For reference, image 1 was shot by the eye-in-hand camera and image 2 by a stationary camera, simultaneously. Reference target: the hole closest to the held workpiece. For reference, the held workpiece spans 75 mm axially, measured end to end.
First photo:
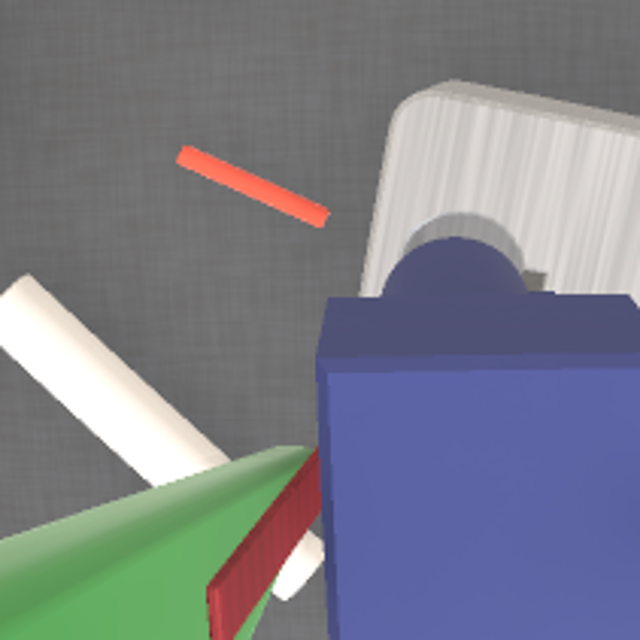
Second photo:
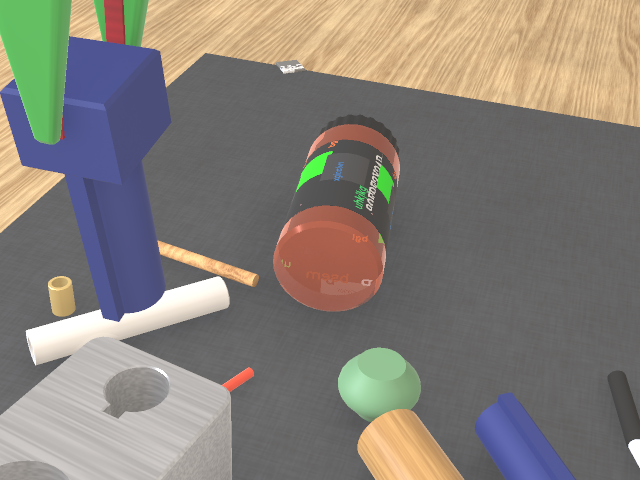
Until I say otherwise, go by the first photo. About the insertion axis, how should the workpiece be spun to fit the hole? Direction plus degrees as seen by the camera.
CW 11°
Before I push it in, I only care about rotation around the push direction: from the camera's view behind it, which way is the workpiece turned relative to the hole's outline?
Counterclockwise
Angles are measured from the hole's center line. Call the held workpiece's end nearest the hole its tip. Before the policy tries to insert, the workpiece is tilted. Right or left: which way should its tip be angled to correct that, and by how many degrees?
Right, 8 degrees
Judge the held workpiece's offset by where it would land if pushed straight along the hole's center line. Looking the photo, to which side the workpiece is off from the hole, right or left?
Right
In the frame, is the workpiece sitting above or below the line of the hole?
Above
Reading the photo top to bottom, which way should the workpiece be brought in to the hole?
Toward the bottom
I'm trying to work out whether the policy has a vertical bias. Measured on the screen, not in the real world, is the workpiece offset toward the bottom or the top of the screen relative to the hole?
Top
